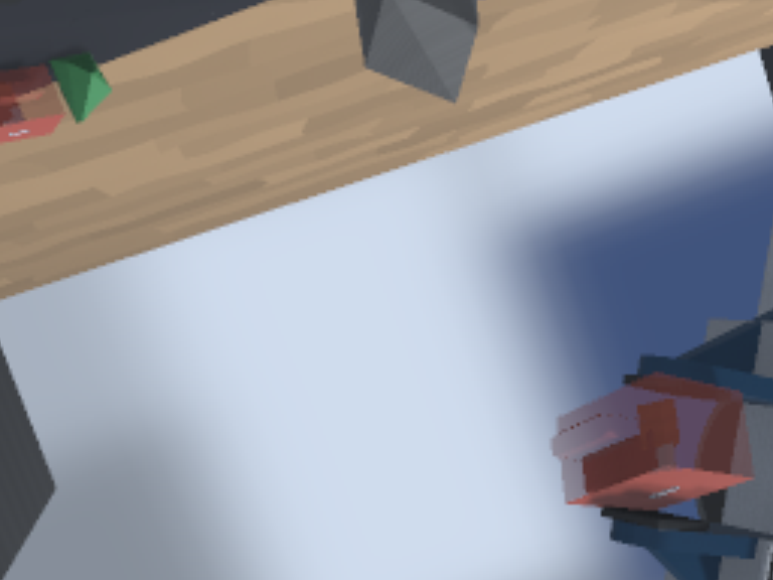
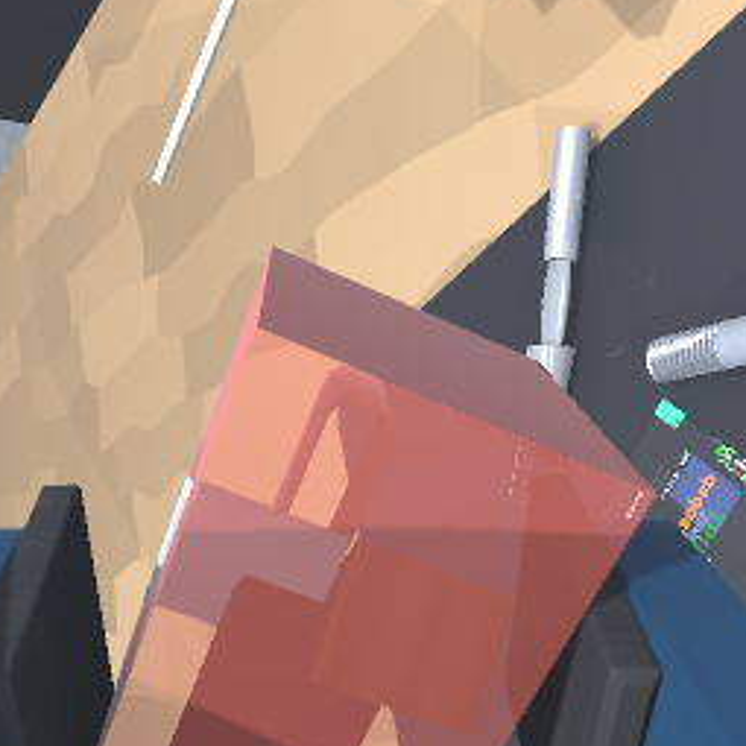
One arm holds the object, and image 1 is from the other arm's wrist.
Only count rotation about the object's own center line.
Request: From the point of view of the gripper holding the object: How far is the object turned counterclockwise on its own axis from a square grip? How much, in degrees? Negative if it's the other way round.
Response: -23
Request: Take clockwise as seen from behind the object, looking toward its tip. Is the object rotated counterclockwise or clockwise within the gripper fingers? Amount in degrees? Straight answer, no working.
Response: 23° clockwise
